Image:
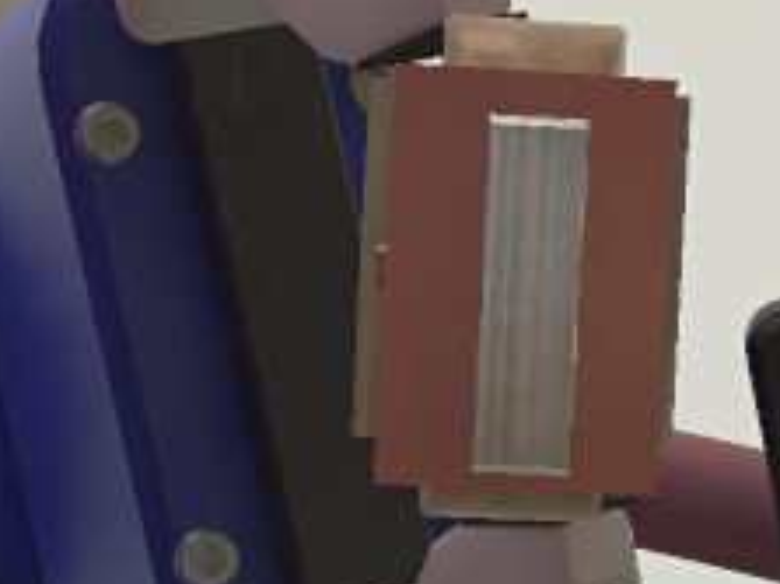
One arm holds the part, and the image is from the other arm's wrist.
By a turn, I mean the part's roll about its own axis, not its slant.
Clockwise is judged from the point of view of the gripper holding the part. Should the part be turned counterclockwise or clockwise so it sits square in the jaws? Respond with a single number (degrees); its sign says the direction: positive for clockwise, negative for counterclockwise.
16
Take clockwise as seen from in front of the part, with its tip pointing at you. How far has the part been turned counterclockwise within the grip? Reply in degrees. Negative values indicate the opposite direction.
-16
